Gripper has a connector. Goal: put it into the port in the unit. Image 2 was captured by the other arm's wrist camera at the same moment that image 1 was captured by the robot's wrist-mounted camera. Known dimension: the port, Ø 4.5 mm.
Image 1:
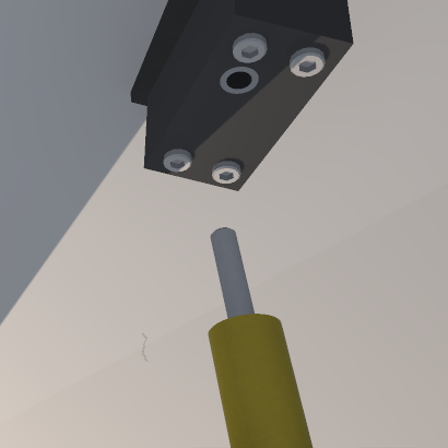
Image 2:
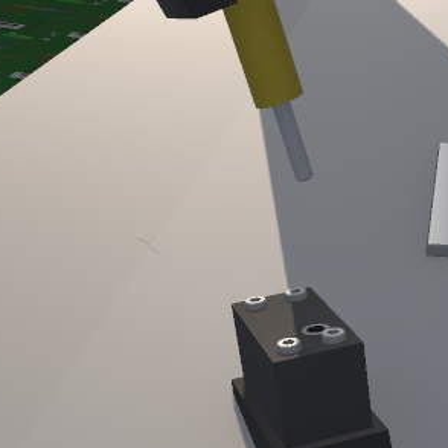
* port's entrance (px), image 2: (315, 329)
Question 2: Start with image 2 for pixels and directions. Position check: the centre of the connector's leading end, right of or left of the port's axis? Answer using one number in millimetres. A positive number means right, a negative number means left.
2.0
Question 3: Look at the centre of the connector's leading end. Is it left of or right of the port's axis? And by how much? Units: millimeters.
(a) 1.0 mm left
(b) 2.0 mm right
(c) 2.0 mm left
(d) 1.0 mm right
b
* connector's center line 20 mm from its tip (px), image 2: (276, 90)
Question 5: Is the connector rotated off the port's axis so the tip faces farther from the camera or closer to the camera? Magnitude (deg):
2° farther
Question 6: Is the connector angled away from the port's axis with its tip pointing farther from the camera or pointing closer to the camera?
farther
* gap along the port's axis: 34.5 mm
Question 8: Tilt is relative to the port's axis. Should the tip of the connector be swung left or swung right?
It should be swung left.
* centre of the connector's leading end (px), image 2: (305, 179)
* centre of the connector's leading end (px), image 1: (222, 232)
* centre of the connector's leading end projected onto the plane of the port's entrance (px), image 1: (220, 84)
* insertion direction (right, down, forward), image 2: [0.10, 0.89, 0.44]
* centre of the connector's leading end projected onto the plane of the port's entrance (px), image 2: (323, 324)
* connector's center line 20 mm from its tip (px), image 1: (247, 341)
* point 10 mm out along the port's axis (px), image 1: (240, 119)
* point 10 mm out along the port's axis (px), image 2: (310, 288)
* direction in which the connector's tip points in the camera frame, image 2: [0.28, 0.83, 0.48]
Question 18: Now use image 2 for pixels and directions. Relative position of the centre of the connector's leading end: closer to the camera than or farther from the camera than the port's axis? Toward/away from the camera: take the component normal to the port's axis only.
farther
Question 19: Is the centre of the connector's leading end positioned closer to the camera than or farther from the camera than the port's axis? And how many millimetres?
2.6 mm farther
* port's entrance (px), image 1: (239, 80)
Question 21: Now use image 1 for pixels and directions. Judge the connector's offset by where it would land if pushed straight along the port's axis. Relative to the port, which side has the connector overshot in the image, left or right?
Left
